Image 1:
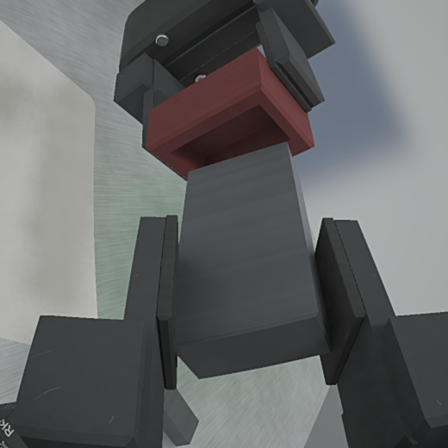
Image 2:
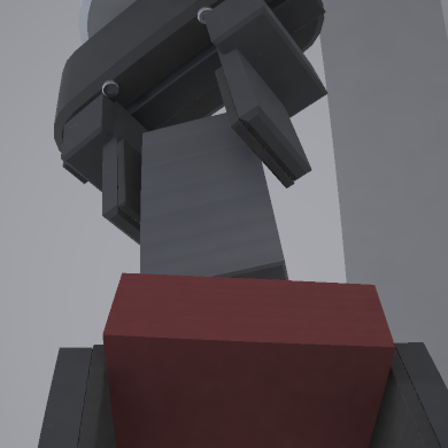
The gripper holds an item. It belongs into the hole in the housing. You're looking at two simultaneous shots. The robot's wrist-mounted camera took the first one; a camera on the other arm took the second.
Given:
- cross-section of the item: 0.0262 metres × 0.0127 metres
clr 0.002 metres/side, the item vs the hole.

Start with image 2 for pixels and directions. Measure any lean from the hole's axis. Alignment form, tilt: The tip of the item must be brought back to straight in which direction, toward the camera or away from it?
The tip must be brought back 15° toward the camera.
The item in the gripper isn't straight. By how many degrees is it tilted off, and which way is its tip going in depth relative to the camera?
15°, tip away from the camera
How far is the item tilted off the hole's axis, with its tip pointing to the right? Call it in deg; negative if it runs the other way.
7
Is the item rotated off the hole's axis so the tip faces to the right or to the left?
right
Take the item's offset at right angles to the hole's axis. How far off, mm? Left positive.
4.1 mm
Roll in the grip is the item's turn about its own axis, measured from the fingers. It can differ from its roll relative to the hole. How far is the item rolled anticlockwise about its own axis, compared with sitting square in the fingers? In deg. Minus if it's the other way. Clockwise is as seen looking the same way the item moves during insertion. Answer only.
24
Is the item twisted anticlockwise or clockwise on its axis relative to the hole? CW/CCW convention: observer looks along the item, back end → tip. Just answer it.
clockwise
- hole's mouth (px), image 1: (229,146)
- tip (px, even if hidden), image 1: (244,175)
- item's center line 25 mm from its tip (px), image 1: (247,241)
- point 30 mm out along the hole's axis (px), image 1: (235,238)
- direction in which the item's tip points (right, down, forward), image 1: [-0.04, -0.60, 0.80]
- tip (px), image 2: (219,301)
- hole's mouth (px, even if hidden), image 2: (242,343)
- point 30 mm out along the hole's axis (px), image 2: (242,254)
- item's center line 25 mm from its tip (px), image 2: (209,212)
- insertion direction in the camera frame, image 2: [0.00, 0.55, -0.83]
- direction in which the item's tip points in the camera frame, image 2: [0.12, 0.75, -0.65]
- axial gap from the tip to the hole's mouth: 12.4 mm
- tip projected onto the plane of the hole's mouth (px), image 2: (217,343)
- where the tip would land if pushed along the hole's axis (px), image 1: (242,140)
